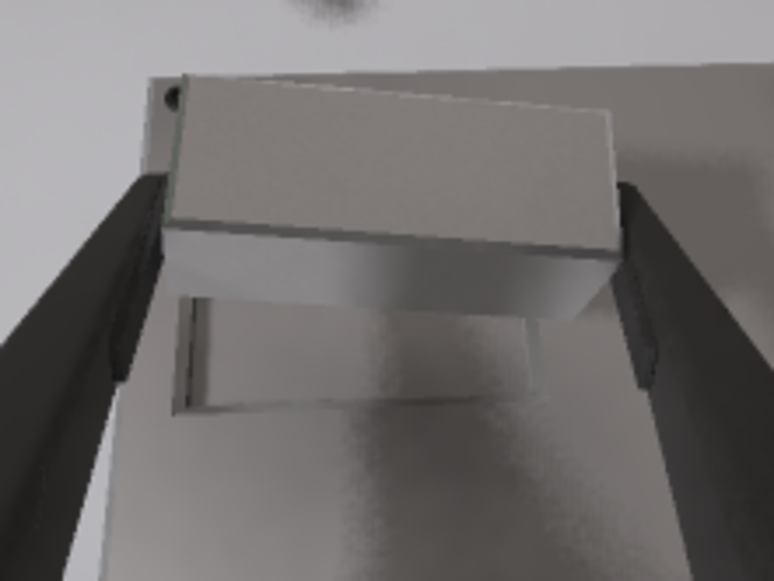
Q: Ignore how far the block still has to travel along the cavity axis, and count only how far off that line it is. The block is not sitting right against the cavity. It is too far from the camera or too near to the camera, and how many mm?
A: Too near to the camera, by 1 mm.

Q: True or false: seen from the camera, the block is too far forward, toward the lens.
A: True

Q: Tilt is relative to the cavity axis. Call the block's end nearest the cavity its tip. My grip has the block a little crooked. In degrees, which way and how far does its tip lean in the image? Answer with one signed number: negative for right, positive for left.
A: 7°

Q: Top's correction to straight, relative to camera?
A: 4° away from the camera.

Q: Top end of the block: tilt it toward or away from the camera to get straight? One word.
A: away

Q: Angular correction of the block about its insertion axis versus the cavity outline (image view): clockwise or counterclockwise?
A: counterclockwise

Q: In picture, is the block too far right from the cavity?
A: Yes

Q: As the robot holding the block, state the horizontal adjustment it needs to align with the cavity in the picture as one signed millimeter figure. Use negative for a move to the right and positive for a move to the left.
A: +2 mm
